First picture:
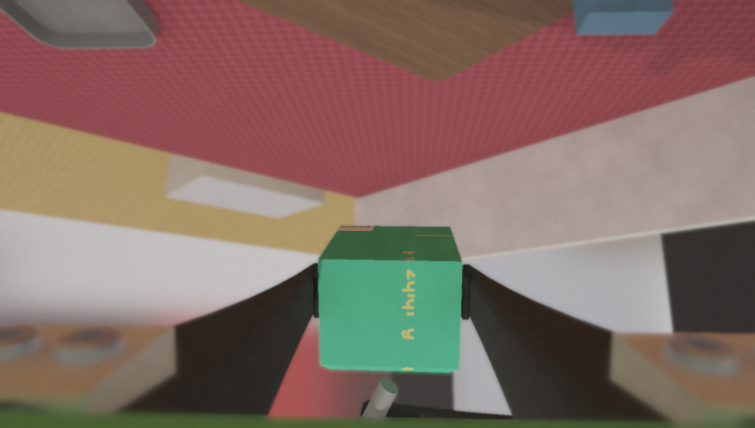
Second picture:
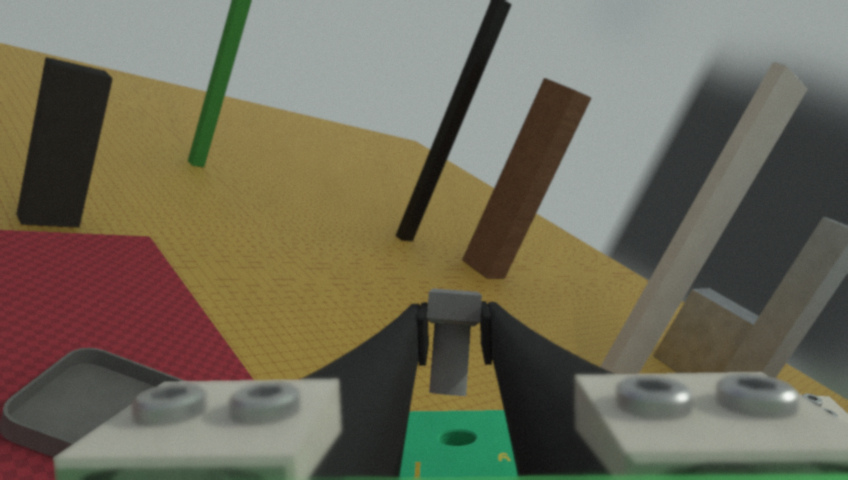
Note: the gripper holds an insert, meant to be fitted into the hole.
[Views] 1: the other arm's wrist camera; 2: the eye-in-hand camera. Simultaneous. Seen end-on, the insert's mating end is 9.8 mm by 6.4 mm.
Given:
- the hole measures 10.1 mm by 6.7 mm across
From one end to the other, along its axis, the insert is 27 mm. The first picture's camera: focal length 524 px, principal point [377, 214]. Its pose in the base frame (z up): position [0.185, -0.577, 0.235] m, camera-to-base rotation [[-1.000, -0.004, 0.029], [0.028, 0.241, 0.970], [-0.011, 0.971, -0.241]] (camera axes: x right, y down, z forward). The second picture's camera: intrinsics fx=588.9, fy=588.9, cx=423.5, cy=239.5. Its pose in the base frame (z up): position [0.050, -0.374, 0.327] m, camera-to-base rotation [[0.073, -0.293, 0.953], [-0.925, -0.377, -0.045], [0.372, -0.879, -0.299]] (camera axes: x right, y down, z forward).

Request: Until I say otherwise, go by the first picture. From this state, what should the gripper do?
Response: Tilt the insert's rear end 26.8° to the right and 4.9° away from the viewer, pivoting on its tip. Shift the insert 3.0 mm to the left and 2.0 mm toward the viewer. Then slide it straight in.
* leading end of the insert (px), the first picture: [389, 385]
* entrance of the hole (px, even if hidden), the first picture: [380, 343]
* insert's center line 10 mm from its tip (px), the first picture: [375, 412]
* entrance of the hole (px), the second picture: [457, 437]
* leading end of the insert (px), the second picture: [447, 393]
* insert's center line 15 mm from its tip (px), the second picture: [451, 336]
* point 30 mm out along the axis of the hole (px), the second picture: [454, 338]
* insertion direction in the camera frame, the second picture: [0.04, 0.96, 0.29]
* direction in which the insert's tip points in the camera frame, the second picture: [-0.08, 0.98, -0.16]
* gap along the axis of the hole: 15.3 mm
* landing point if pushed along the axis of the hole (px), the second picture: [449, 443]
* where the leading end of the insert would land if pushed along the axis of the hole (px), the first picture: [389, 340]
